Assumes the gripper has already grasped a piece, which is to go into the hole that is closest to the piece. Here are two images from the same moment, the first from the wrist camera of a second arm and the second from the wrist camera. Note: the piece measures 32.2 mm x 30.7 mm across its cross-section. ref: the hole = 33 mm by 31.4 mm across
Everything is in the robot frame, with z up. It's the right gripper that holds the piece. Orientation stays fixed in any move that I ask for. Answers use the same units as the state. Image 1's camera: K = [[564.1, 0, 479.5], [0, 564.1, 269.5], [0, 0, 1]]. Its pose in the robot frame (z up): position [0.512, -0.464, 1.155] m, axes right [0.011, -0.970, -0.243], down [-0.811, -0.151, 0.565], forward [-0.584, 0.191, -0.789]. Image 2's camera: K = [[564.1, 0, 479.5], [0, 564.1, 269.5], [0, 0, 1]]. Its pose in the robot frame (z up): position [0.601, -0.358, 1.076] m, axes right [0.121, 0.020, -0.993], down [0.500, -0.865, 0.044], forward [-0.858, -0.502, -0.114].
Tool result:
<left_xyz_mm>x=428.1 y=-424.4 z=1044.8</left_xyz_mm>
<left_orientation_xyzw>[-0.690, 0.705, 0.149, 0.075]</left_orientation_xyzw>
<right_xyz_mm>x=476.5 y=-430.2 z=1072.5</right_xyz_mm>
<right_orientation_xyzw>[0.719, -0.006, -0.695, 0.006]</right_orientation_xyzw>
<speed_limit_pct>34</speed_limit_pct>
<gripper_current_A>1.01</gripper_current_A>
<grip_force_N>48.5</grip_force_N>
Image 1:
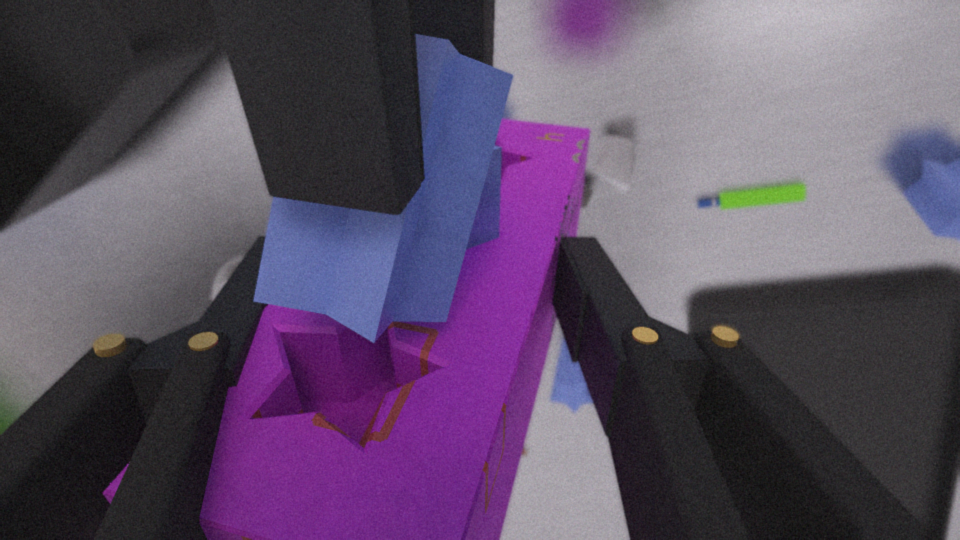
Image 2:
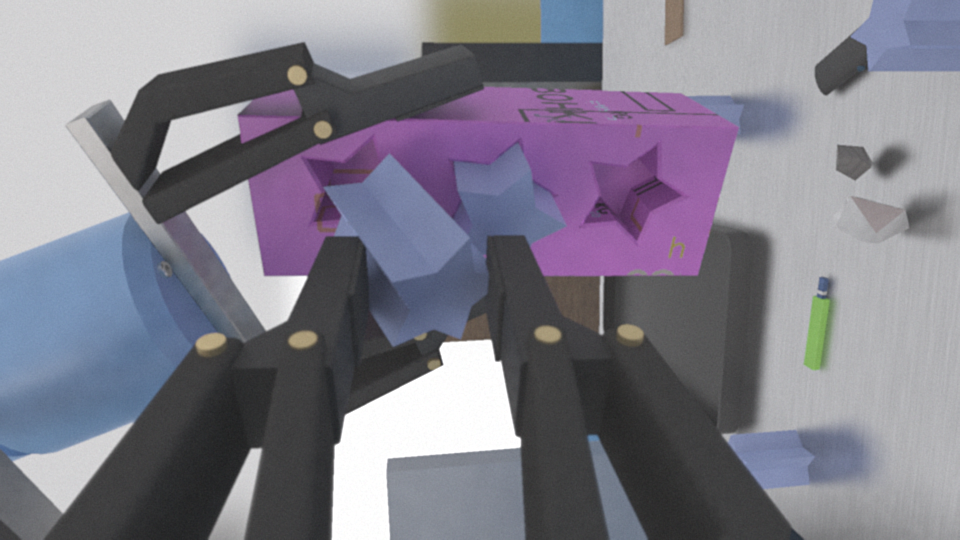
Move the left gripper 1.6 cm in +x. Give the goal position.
x=444.1 y=-424.4 z=1044.8

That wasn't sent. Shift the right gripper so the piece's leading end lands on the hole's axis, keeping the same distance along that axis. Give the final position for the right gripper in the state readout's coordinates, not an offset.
x=476.3 y=-429.9 z=1078.1
